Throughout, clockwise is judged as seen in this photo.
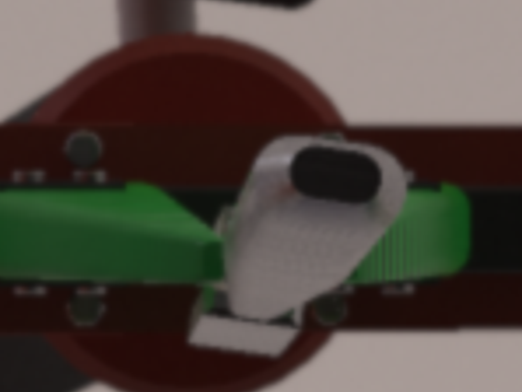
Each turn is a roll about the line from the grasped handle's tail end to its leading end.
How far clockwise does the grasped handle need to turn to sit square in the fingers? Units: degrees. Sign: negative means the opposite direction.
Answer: -8
